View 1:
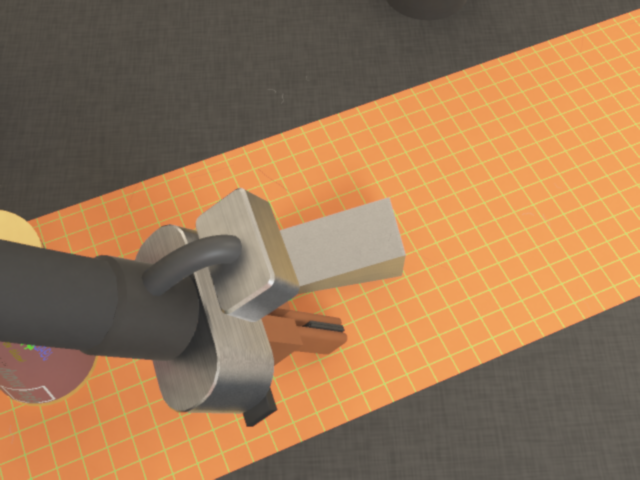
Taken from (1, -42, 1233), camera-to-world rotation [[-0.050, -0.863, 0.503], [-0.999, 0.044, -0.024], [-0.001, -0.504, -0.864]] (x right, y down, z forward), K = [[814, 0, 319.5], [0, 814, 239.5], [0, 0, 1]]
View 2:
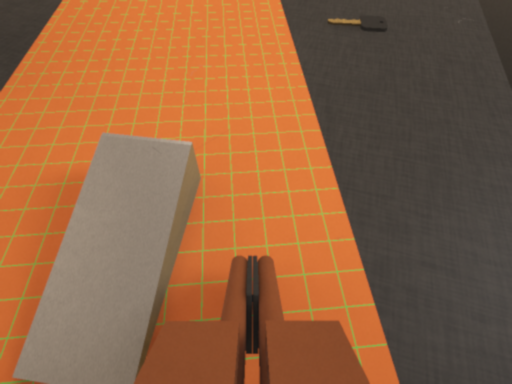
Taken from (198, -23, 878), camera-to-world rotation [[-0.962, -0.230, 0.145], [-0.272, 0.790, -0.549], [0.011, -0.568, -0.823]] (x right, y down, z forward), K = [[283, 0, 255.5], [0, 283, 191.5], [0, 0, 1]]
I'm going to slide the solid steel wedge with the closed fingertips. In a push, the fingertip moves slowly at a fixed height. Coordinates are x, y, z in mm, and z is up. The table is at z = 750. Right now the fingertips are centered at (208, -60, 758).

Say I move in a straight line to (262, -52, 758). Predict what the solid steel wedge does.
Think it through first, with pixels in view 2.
The push goes from (252, 278) to (129, 260).
In view 2, it goes mostly left.
The center of mass is at (131, 222).
The push's line passes below the center of mass.
Pushing left, below the center of mass, turns it clockwise.
Answer: It slides, and turns clockwise by about 25° (seen from above).
